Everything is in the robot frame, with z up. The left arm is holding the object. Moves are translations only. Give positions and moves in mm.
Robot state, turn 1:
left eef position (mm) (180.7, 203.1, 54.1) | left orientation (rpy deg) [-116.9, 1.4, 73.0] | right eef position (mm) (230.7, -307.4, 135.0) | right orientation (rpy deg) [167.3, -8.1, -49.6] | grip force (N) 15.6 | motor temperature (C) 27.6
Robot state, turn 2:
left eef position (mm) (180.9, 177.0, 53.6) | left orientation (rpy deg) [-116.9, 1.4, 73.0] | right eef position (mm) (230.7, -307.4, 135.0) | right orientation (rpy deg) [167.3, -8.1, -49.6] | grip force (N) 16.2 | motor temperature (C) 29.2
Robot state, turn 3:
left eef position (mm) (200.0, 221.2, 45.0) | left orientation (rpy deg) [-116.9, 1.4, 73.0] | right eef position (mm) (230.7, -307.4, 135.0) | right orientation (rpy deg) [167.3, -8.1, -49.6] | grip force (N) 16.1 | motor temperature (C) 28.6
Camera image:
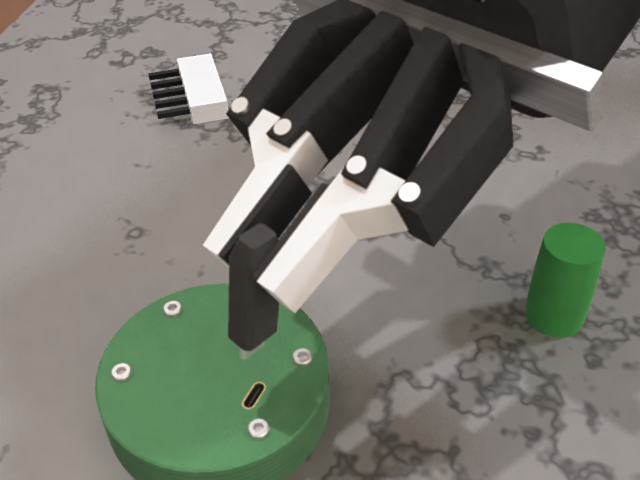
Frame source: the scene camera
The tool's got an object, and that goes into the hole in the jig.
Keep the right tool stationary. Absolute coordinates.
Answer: (230.7, -307.4, 135.0)
